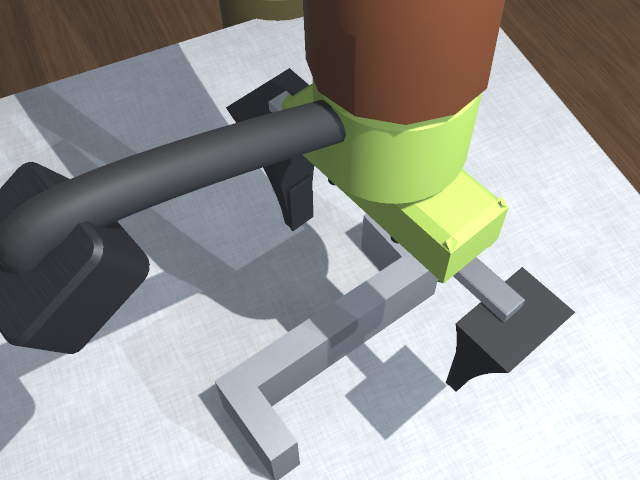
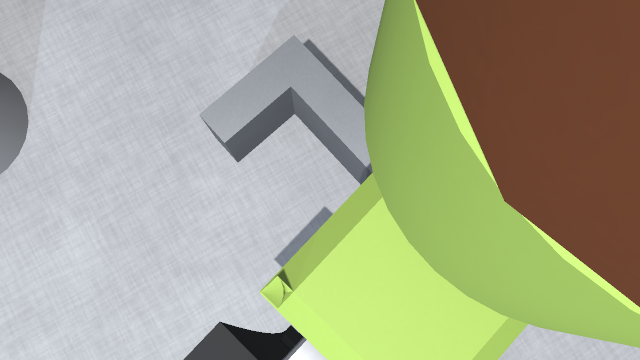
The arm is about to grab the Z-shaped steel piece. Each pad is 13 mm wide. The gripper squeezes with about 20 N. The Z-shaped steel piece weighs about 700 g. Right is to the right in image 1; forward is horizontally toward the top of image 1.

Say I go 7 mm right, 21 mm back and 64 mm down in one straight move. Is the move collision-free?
No.
